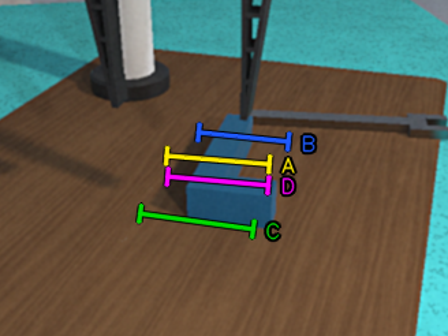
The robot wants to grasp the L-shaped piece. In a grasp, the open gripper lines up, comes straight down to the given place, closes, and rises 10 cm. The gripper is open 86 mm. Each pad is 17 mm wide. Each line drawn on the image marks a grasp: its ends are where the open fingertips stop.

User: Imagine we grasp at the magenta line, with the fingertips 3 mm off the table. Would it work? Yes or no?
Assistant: Yes
